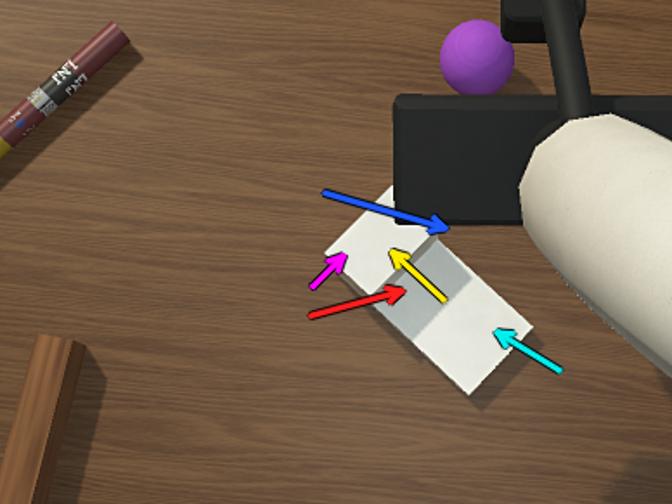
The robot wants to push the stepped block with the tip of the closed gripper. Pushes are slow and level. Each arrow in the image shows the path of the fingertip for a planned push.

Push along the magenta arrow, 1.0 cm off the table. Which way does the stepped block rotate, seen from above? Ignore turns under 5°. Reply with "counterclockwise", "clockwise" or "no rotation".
clockwise
